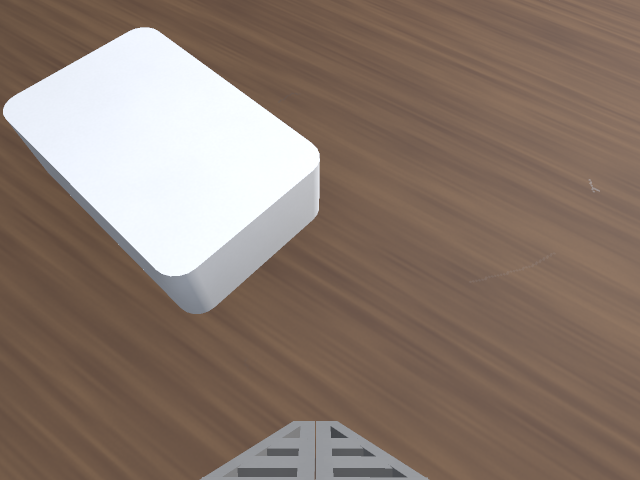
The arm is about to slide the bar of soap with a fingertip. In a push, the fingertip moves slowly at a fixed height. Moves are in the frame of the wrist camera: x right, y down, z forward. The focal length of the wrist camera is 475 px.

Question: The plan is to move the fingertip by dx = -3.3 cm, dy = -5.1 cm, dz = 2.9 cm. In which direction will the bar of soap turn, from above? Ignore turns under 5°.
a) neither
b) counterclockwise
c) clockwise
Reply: a

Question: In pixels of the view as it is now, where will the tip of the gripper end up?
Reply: (197, 215)

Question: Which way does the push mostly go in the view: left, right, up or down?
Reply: up
